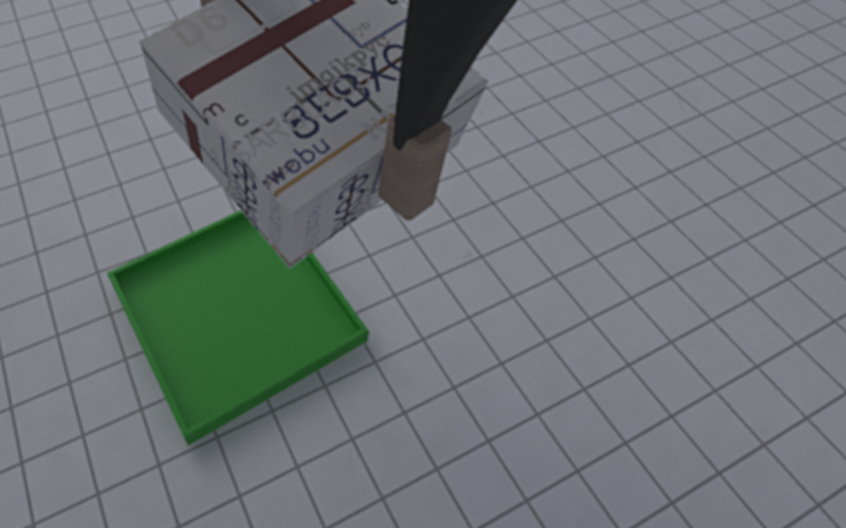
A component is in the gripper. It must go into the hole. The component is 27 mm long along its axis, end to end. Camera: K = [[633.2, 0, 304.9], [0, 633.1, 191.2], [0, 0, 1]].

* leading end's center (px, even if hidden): (307, 129)
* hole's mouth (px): (233, 300)
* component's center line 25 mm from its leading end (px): (313, 64)
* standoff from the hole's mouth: 64 mm
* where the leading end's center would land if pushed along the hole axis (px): (308, 267)
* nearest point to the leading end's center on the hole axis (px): (206, 168)
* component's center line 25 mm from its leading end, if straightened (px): (306, 48)

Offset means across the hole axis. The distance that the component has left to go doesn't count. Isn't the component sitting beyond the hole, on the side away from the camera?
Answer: Yes

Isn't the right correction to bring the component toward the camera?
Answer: Yes

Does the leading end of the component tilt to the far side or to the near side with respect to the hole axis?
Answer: far side

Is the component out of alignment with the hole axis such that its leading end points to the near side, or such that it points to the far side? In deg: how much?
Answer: far side, 11°

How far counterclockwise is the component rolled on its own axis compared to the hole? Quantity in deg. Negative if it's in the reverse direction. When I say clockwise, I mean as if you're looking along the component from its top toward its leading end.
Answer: 8

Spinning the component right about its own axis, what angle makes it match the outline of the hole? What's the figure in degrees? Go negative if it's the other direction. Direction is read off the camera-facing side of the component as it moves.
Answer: -8

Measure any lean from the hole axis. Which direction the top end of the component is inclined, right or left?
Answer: It is inclined to the right.

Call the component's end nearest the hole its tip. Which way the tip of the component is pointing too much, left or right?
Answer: It points too much to the left.
